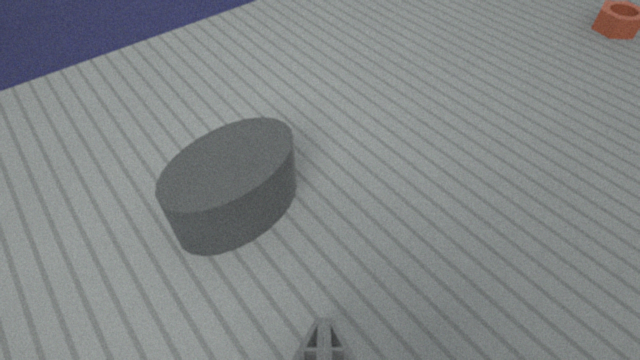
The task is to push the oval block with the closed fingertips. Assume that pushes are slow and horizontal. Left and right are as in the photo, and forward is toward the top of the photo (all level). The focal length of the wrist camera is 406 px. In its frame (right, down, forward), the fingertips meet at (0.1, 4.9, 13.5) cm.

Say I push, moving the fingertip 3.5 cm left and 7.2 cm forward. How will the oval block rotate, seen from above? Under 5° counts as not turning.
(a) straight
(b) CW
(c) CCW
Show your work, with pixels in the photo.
The push goes from (323, 328) to (244, 169).
In the photo, it goes mostly up.
The center of mass is at (234, 184). Projected to the push's height, it's at (236, 191).
The push's line passes right of the center of mass.
Pushing up, right of the center of mass, turns it counterclockwise.
Answer: c

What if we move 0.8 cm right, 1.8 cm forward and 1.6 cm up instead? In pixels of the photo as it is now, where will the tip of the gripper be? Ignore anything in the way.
(347, 255)
